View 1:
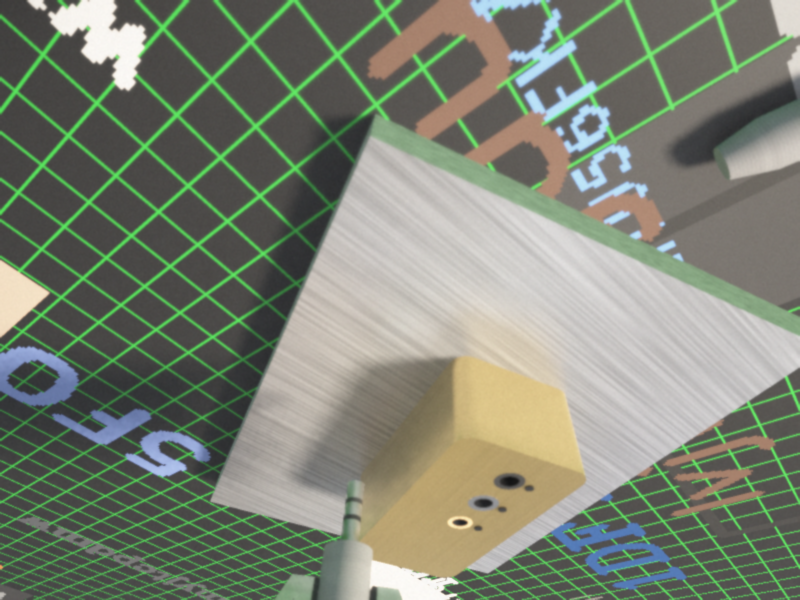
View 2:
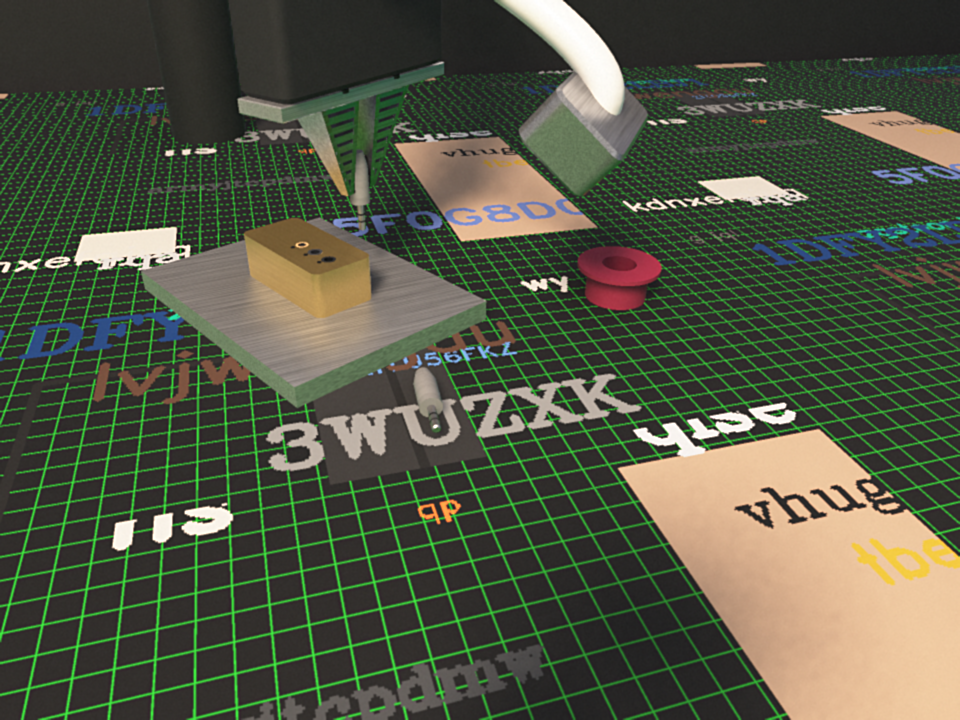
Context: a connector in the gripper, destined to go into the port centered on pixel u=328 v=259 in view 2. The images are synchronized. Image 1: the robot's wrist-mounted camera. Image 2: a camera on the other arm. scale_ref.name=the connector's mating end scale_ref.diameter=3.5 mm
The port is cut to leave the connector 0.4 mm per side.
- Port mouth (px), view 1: [509, 481]
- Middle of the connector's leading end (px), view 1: [356, 482]
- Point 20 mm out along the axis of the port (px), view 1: [522, 583]
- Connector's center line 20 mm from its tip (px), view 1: [344, 585]
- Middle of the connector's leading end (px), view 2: [362, 229]
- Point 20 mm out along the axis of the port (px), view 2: [324, 217]
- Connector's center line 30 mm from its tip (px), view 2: [357, 168]
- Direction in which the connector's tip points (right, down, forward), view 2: [-0.01, 0.84, 0.55]
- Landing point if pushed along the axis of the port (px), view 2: [362, 233]
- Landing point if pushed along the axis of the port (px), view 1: [357, 474]
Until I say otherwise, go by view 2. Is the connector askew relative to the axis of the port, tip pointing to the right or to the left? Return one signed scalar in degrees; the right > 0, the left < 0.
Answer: 1
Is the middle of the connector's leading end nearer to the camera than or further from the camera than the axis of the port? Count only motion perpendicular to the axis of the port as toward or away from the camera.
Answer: Further
